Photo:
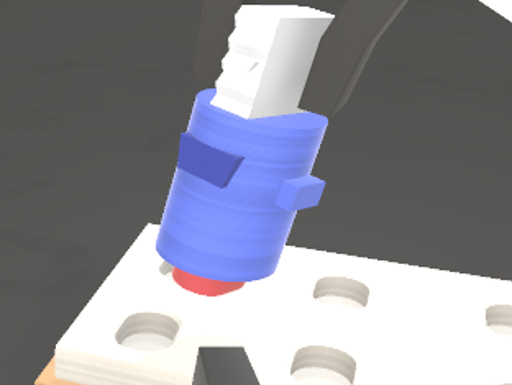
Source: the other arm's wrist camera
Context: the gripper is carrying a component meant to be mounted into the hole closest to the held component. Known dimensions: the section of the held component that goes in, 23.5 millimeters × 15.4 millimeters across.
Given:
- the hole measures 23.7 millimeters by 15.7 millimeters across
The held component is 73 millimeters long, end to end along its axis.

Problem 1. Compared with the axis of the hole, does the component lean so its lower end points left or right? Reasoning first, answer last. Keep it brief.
Lower end at (208, 280)
50 mm back along its center line: (263, 103)
If it were straight, that would be at (227, 99)
The difference has a component of 36.9 px right
At about 4.17 px/mm, that's 36.9 / 4.17 = 8.8 mm
Its top leans asin(8.8 / 50) = 10° that way, so its lower end points left
=> left
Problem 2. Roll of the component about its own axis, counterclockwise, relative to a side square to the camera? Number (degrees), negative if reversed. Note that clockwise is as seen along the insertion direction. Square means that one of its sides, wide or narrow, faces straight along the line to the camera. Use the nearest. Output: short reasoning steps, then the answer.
Across its lower end, its midline runs from (187, 268) to (229, 292)
Square to the camera, that would run from (181, 272) to (234, 288)
So it's rolled about 30° clockwise
=> -30
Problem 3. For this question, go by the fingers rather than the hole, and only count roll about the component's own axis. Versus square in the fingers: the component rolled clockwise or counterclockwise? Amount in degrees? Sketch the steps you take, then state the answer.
Across its lower end, its midline runs from (187, 268) to (229, 292)
Square in the fingers, that would run from (182, 270) to (233, 290)
So it's rolled about 20° clockwise
=> clockwise, 20°
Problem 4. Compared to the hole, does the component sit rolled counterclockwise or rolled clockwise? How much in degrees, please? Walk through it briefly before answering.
Across its lower end, its midline runs from (187, 268) to (229, 292)
Matched to the hole, that would run from (182, 271) to (234, 289)
So it's rolled about 25° clockwise
=> clockwise, 25°
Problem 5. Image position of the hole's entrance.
(147, 328)
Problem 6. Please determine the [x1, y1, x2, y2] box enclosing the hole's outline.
[115, 309, 178, 349]
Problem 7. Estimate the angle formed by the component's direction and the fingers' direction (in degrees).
0°
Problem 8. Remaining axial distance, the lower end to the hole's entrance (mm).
16.7 mm
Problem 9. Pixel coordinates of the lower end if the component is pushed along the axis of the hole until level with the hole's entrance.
(202, 333)
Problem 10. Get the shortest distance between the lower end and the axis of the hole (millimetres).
15.1 mm
